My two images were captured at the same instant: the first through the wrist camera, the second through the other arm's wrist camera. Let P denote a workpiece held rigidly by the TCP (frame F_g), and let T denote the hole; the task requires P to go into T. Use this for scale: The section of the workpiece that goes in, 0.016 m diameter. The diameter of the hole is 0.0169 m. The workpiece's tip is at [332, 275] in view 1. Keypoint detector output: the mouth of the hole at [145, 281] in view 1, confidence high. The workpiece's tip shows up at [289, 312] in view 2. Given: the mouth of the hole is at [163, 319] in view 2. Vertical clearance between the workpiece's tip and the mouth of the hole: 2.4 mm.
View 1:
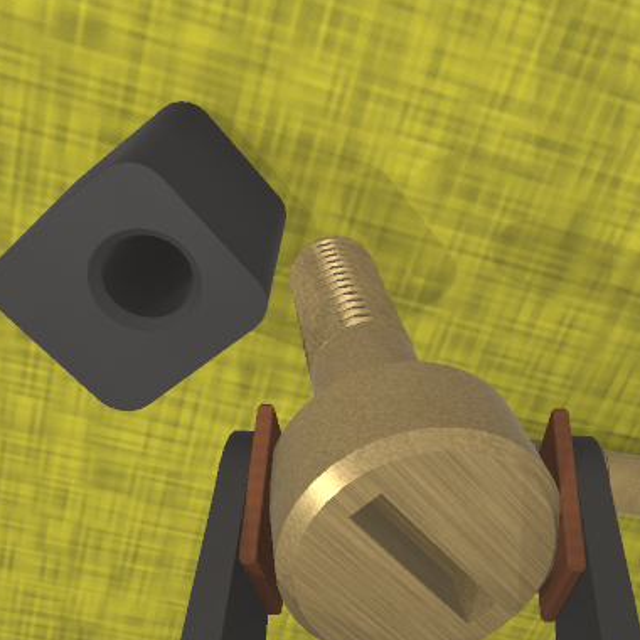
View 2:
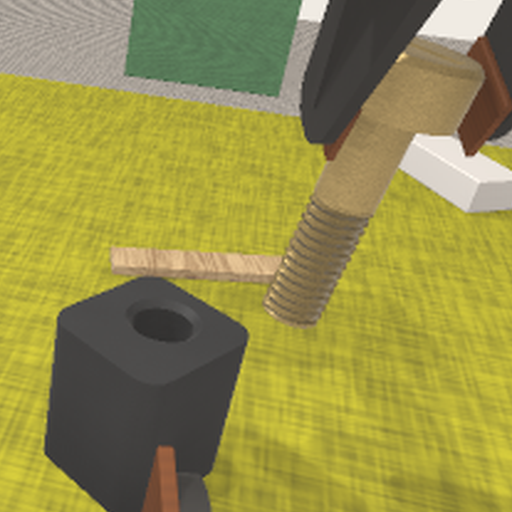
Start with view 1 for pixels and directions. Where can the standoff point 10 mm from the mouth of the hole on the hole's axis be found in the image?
[131, 306]

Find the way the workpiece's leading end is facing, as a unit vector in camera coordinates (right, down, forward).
[-0.18, -0.42, 0.89]

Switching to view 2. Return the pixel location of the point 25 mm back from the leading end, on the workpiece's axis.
[328, 232]

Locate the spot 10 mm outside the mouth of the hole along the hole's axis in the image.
[170, 288]

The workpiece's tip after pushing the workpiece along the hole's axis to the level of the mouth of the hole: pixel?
[286, 320]

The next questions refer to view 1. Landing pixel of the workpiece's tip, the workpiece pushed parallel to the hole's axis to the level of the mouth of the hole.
[332, 269]

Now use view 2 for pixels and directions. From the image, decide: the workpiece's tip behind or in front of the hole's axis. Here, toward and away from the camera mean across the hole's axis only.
Behind

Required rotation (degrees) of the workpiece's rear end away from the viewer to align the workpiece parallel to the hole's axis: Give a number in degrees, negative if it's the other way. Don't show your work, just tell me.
-3

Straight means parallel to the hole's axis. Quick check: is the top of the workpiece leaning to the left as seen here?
No.

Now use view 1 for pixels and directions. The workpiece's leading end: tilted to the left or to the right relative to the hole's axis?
Left

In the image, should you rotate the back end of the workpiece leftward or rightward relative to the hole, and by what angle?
Leftward, 8°
